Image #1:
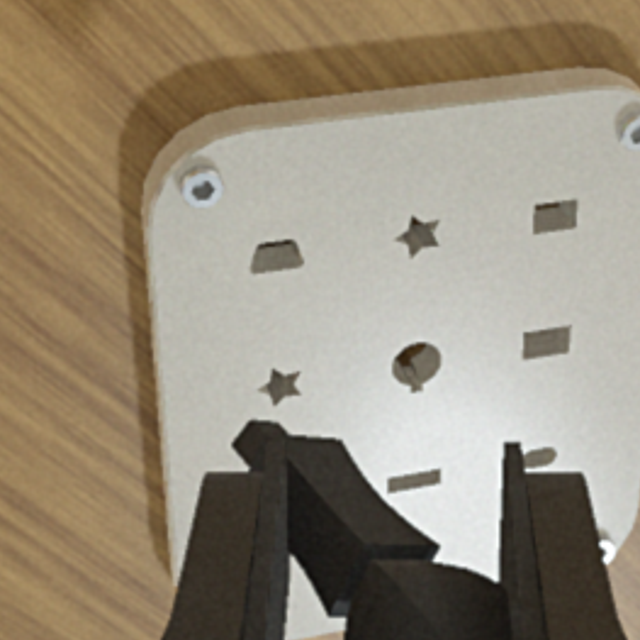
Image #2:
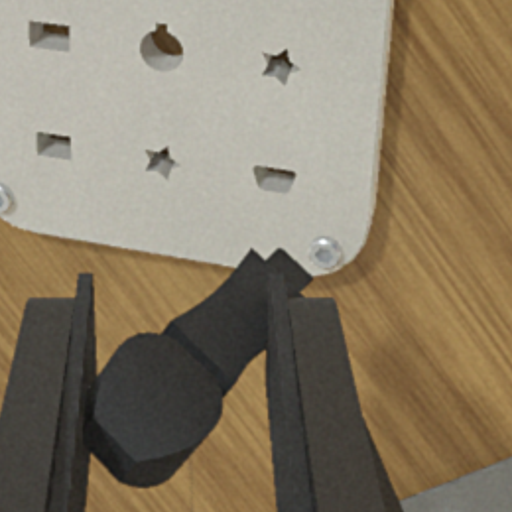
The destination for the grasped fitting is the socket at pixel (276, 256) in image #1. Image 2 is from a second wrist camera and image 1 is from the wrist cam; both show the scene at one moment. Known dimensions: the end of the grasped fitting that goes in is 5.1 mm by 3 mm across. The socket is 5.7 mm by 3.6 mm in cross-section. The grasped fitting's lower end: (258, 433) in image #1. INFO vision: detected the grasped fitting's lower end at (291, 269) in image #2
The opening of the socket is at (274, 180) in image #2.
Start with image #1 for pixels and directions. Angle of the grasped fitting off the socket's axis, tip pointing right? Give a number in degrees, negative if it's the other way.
-17

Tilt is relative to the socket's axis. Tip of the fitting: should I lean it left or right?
Right.
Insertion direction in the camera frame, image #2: [0.27, -0.40, 0.87]
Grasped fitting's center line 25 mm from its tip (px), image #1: (417, 617)
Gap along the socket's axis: 23 mm
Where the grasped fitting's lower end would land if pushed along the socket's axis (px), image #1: (214, 294)
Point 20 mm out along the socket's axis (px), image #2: (238, 269)

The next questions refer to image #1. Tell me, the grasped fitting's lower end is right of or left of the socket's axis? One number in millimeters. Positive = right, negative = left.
-7

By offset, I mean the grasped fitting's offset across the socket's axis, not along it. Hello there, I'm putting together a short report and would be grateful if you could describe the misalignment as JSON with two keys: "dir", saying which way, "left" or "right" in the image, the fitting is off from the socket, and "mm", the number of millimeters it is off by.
{"dir": "left", "mm": 7}

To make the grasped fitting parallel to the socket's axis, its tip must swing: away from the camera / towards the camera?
Away

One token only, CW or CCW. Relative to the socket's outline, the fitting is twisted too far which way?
CW

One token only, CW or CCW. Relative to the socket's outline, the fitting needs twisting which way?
CCW
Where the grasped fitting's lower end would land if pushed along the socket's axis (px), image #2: (326, 164)

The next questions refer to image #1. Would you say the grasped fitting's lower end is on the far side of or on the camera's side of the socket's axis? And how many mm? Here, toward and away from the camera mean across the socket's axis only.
Far side, 2 mm
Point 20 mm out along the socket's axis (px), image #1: (322, 370)
